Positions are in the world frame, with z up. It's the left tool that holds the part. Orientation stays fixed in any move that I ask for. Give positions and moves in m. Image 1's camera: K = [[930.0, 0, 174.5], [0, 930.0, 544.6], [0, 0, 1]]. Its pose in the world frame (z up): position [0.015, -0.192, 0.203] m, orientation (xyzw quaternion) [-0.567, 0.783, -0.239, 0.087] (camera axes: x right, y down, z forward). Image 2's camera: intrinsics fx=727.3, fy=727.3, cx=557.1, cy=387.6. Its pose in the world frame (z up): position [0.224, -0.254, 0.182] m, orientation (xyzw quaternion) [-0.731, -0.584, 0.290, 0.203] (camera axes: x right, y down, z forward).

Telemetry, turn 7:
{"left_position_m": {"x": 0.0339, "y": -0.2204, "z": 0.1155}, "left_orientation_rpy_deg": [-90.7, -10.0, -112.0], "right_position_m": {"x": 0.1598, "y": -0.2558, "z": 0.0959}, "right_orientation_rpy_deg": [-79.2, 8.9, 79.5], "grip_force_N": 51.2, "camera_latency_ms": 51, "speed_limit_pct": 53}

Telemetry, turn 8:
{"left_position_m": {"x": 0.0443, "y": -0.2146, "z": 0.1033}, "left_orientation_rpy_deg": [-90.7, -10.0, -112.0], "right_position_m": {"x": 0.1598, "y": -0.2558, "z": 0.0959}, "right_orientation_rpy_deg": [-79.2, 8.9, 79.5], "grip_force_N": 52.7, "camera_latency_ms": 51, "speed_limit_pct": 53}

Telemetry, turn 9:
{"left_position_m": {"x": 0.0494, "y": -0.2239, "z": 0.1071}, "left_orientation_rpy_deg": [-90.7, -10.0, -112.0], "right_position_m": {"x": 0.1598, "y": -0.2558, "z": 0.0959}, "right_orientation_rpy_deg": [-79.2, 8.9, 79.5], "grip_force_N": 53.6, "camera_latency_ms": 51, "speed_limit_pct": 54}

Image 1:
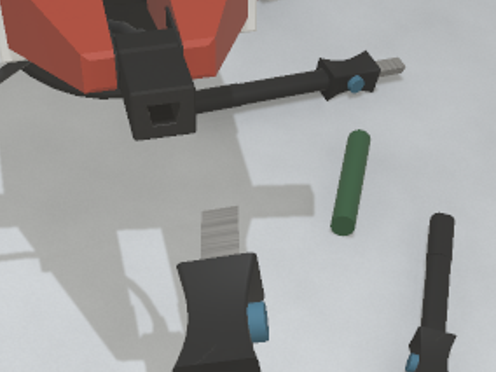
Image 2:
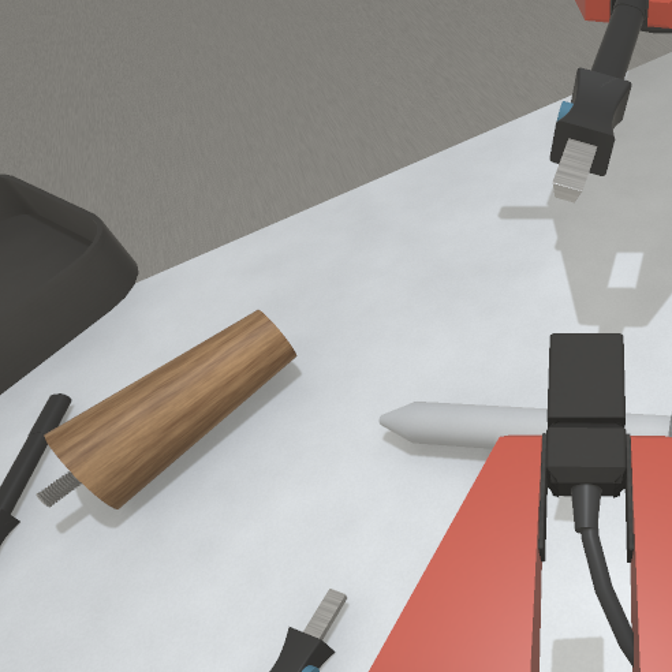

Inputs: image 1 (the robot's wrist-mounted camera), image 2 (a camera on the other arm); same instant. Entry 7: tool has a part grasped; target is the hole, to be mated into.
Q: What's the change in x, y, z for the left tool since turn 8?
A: {"x": 0.0051, "y": -0.0093, "z": 0.0038}
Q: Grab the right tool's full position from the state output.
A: {"x": 0.1598, "y": -0.2558, "z": 0.0959}
